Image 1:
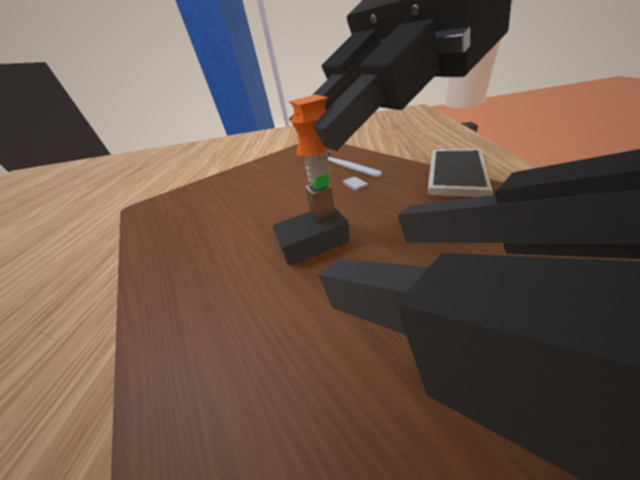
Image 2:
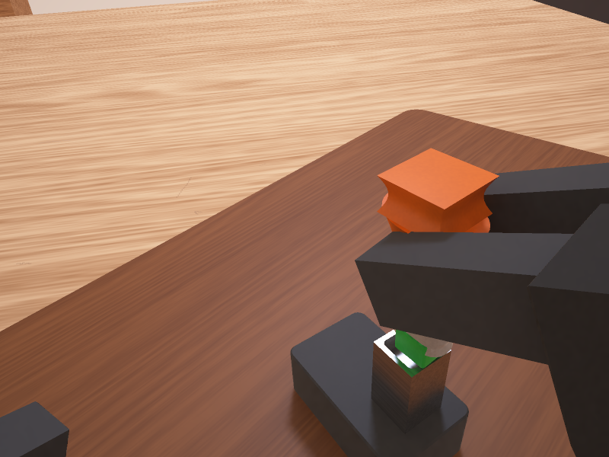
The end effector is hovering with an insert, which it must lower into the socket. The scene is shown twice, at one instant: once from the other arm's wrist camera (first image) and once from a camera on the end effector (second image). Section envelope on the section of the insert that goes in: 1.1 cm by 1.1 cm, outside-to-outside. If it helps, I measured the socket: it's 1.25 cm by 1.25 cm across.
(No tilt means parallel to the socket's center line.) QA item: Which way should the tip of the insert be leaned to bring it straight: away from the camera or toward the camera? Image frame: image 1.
The tip should be leaned 2° toward the camera.
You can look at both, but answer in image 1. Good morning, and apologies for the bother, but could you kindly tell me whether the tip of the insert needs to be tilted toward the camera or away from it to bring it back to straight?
Toward
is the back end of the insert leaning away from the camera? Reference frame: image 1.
no
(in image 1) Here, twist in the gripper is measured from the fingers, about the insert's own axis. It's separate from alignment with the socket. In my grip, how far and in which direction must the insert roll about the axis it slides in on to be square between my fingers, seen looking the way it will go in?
7° counterclockwise
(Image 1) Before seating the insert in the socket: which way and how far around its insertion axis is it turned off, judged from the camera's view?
counterclockwise 3°
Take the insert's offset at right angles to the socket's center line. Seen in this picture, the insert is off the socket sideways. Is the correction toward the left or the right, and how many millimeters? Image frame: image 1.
Toward the left, 2.0 mm
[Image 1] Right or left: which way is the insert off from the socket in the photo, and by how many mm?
Right, 2.0 mm
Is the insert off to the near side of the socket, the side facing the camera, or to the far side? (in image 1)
far
